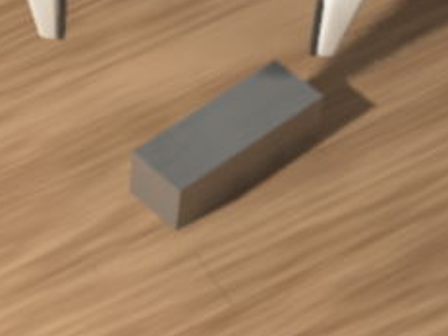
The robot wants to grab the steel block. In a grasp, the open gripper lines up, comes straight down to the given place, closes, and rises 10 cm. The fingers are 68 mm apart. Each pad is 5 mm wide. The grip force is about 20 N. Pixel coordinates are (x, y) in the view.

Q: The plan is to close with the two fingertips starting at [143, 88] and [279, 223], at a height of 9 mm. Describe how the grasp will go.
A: It's held firmly, and lifts cleanly.
